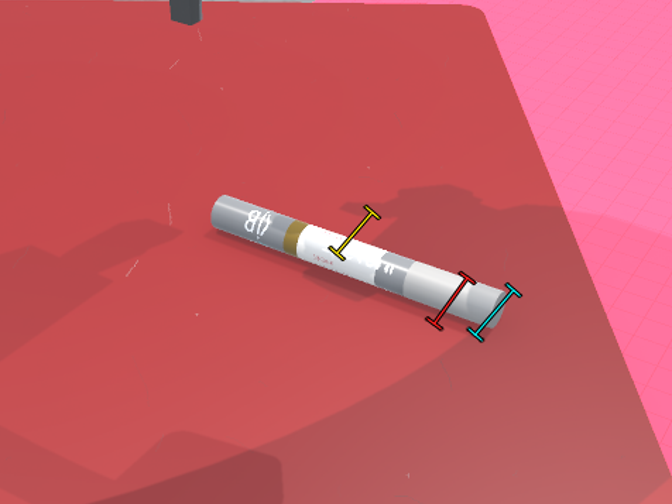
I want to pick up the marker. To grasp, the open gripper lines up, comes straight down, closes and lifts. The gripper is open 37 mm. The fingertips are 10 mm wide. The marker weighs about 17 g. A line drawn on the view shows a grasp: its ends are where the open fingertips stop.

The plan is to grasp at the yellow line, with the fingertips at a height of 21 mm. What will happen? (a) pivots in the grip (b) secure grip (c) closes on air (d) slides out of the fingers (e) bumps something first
c
